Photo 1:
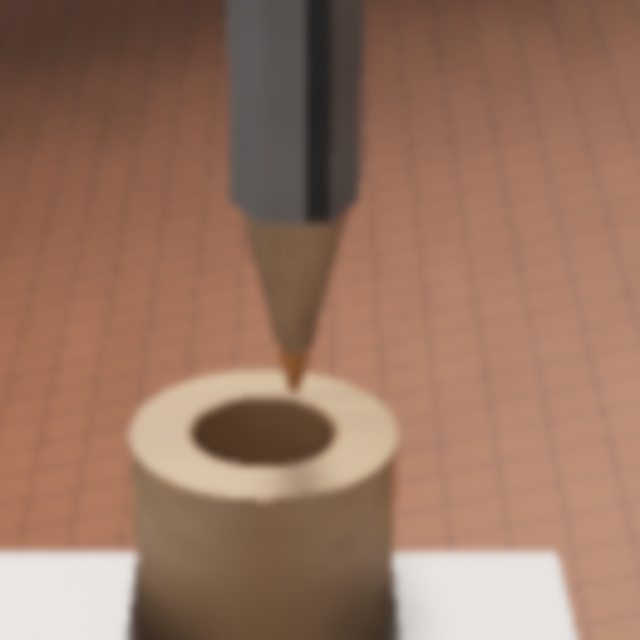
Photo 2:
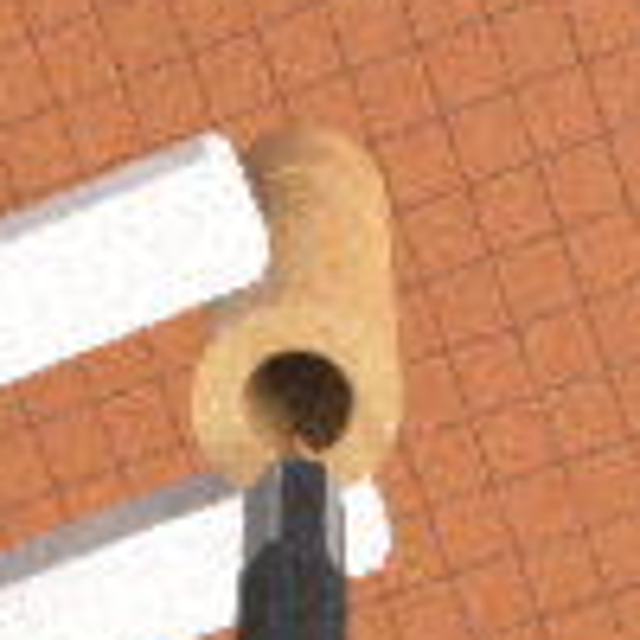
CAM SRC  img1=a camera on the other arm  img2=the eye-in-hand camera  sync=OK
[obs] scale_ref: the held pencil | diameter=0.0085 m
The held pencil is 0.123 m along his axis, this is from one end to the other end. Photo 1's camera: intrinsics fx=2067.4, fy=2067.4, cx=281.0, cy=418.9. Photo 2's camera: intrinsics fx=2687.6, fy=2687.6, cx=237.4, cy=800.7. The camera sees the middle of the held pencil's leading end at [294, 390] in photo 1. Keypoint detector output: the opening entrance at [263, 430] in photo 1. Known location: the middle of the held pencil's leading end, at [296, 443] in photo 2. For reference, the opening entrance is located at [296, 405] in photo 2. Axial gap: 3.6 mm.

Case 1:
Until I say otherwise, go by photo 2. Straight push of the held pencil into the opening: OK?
Not yet. Shift the held pencil 2.2 mm toward the camera. Then slide it straight in.
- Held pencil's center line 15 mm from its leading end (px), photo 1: [294, 184]
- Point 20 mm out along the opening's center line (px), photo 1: [262, 159]
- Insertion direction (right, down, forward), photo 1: [0.00, 0.88, 0.47]
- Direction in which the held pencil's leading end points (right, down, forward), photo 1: [0.00, 0.88, 0.47]
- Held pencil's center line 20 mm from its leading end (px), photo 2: [294, 527]
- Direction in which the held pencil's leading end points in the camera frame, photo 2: [0.03, -0.46, 0.89]
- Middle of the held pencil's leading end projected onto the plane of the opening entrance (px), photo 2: [297, 429]
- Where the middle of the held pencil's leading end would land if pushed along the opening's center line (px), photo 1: [294, 436]
